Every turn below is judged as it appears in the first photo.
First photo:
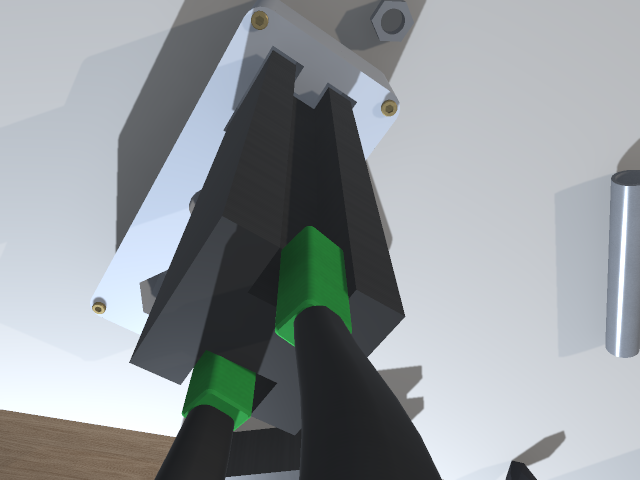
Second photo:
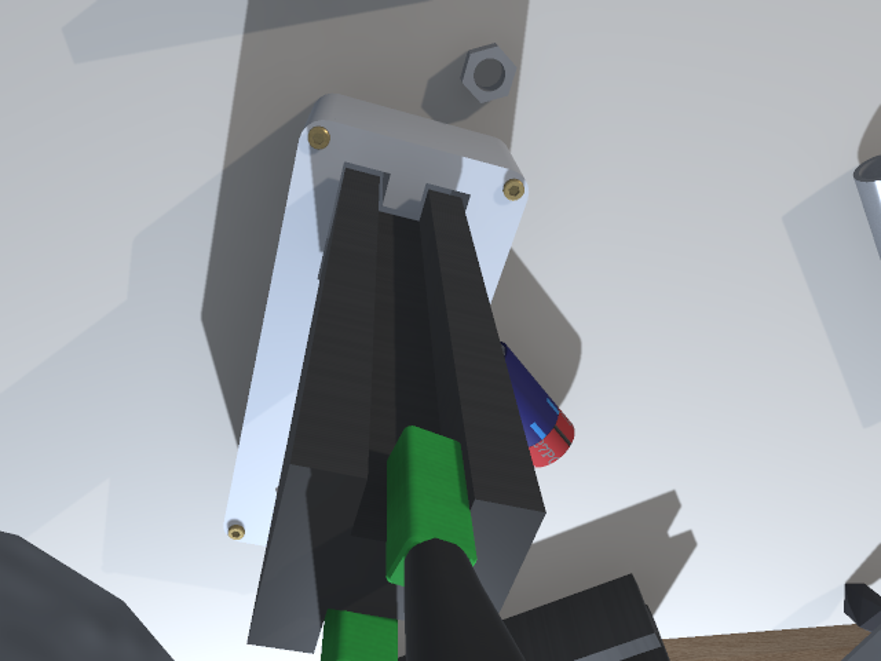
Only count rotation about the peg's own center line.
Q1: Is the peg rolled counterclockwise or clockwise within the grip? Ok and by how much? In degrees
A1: Counterclockwise, 9.1°
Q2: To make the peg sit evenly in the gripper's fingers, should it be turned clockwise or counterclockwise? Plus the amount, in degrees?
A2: Clockwise, 9.1°
